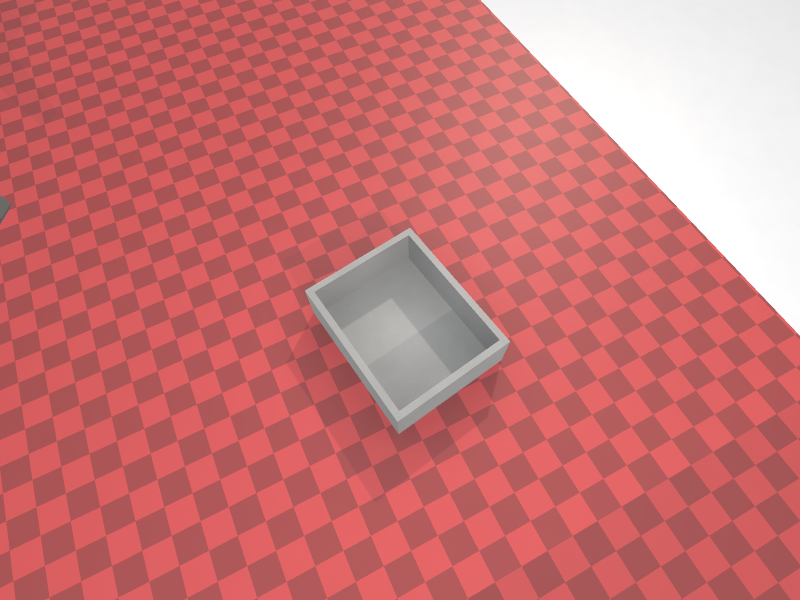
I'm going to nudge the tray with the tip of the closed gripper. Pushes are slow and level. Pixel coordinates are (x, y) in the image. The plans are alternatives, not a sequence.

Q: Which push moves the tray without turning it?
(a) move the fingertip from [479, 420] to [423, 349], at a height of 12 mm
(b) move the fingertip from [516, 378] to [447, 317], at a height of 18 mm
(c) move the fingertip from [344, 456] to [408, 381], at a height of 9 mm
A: (a)

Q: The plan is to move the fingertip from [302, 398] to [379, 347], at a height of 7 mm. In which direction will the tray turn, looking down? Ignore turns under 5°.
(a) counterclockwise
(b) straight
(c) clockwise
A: b

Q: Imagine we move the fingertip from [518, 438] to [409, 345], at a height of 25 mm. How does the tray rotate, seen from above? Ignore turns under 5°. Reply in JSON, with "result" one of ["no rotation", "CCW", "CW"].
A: {"result": "CW"}
